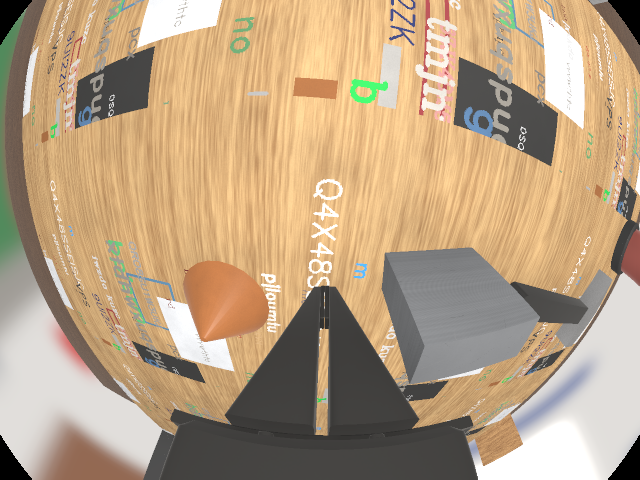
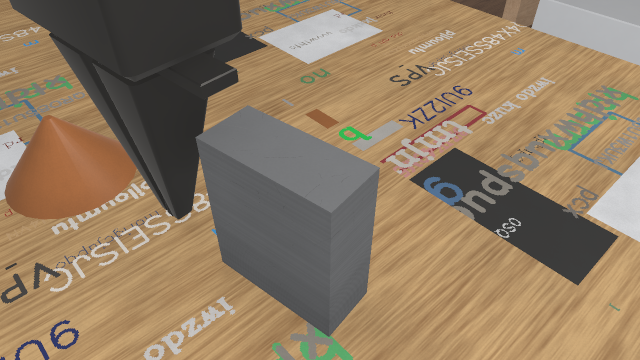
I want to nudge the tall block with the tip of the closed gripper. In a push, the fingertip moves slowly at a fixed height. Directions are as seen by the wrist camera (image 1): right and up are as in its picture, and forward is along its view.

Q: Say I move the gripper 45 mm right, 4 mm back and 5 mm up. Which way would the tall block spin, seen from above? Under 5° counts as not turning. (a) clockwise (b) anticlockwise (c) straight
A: c

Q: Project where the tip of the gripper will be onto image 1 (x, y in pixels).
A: (390, 282)

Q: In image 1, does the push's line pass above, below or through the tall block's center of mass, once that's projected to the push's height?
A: Through it

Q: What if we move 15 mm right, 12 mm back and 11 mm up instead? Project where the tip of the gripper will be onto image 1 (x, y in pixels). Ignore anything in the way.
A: (349, 277)

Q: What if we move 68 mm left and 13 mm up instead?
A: (228, 270)

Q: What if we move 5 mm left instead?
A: (318, 290)

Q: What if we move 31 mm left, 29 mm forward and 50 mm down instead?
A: (287, 339)

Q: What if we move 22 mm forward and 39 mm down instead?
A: (324, 331)

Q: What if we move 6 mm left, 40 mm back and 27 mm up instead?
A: (314, 255)
